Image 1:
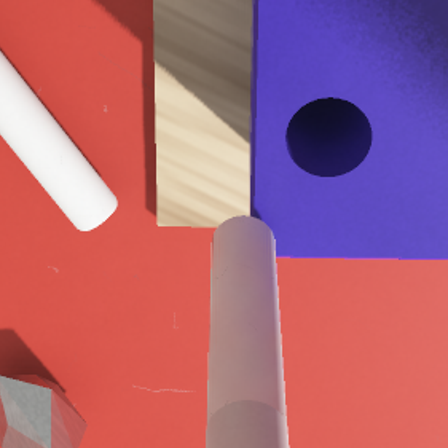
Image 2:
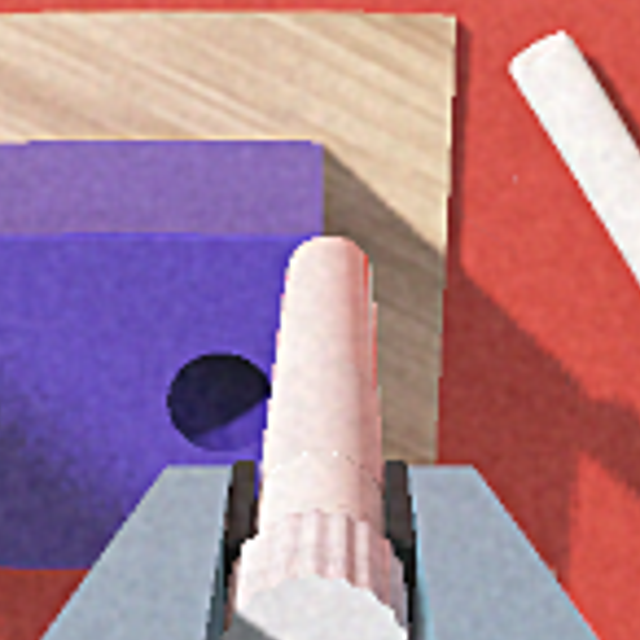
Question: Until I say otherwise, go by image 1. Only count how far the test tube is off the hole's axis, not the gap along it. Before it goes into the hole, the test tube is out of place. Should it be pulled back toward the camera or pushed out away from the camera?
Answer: Pulled back
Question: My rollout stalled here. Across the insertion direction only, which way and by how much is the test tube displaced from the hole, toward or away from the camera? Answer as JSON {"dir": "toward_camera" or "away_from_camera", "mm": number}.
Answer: {"dir": "away_from_camera", "mm": 17}
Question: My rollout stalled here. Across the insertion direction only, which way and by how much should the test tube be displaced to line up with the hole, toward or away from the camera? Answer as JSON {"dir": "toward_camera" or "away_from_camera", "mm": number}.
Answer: {"dir": "toward_camera", "mm": 17}
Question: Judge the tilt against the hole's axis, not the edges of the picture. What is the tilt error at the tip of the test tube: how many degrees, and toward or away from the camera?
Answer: 3° toward the camera
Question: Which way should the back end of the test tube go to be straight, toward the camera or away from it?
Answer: Toward the camera, by 3°.
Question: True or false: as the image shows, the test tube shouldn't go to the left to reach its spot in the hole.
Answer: True
